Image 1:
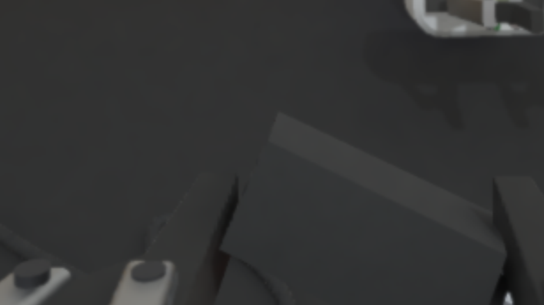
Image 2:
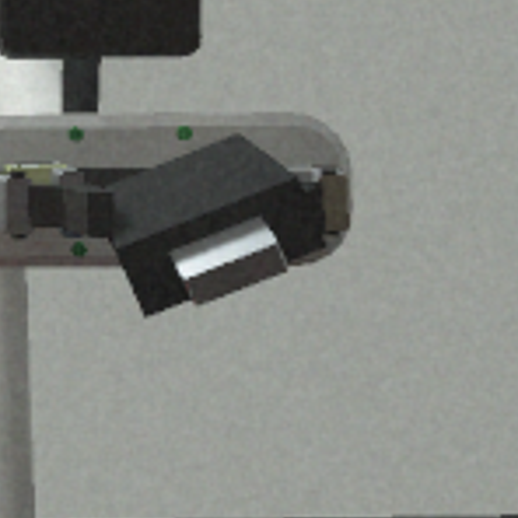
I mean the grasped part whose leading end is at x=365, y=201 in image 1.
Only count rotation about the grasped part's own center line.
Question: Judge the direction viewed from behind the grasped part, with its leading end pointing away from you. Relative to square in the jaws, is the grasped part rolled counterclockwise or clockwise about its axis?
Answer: Clockwise

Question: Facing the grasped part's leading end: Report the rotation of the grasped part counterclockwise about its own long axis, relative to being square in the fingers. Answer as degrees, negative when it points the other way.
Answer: 23
